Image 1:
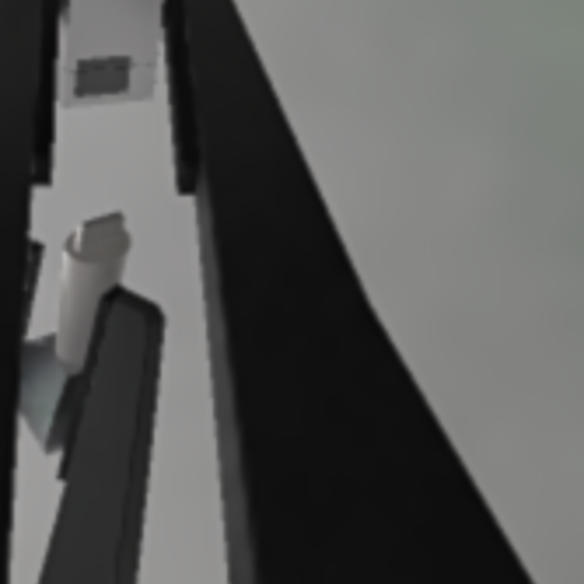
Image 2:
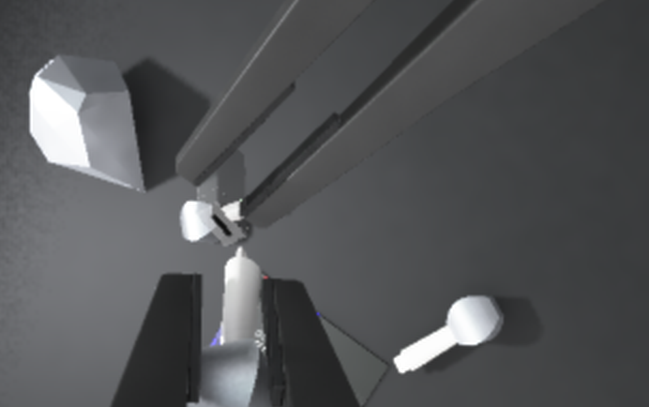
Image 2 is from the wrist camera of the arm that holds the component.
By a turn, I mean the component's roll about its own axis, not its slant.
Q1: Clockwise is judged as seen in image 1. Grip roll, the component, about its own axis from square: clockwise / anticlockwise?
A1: clockwise
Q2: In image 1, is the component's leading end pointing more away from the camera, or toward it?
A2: toward
